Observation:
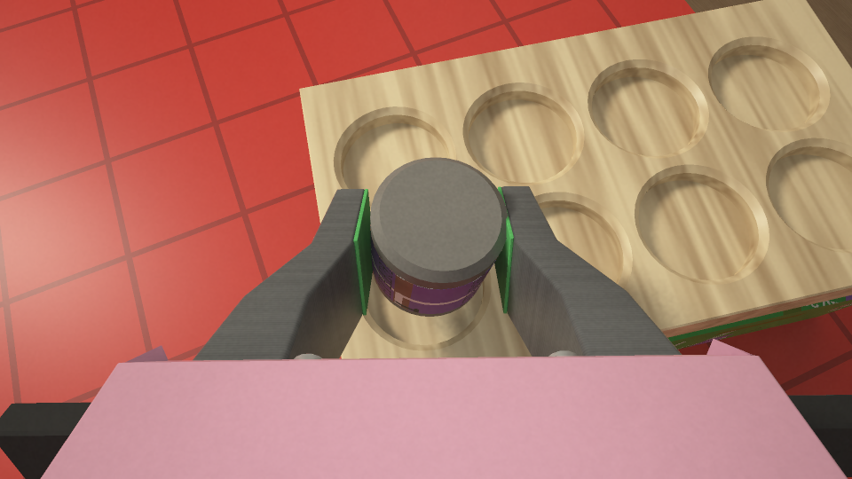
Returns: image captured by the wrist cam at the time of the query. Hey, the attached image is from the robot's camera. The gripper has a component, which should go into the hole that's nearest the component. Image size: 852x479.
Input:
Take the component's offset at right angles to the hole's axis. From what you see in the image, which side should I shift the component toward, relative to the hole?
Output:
The left
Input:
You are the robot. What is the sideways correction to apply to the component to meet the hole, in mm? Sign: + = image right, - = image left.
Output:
-2 mm
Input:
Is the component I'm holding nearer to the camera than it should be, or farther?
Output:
It's farther than it should be.
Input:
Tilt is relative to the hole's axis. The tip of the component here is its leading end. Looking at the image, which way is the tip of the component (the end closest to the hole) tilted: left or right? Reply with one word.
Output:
left
